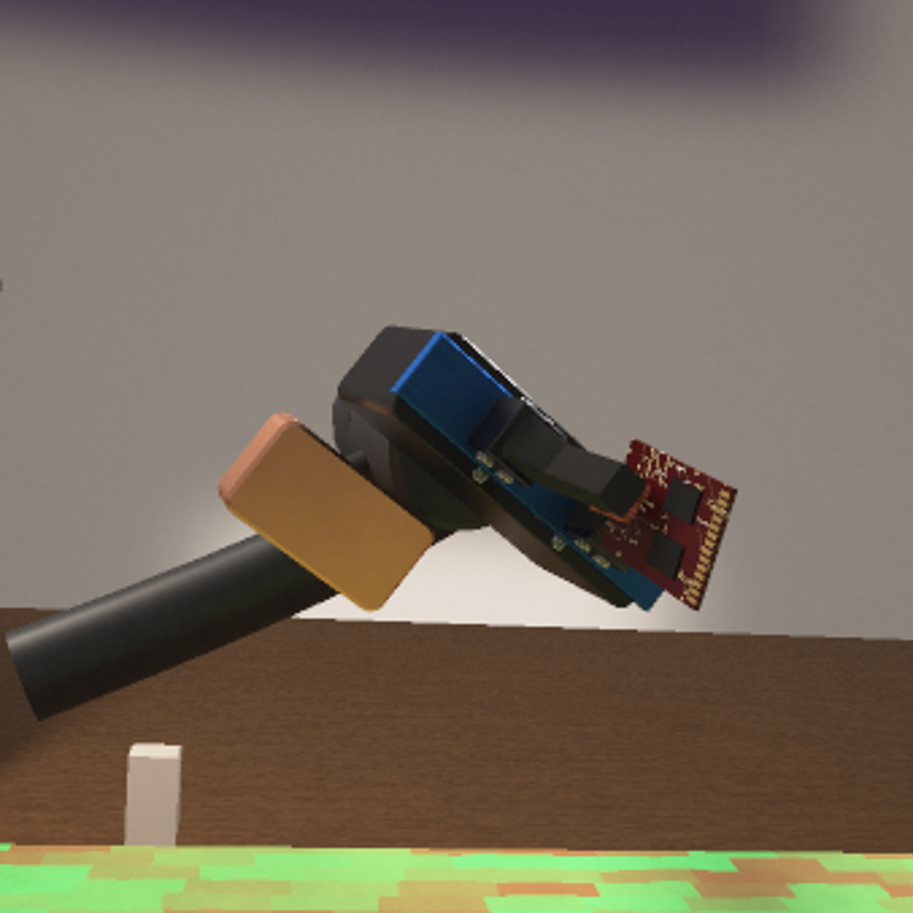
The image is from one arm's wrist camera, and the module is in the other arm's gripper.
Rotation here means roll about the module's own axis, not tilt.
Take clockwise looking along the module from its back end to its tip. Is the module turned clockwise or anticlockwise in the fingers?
clockwise
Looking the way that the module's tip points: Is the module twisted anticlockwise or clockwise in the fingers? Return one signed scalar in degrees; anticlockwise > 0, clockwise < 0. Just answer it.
-28
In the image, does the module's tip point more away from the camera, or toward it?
toward
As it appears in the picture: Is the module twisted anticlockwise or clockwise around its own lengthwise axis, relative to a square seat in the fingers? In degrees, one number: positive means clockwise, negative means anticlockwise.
-28
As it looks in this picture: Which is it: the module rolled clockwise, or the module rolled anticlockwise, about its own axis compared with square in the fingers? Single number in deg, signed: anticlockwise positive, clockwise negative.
28
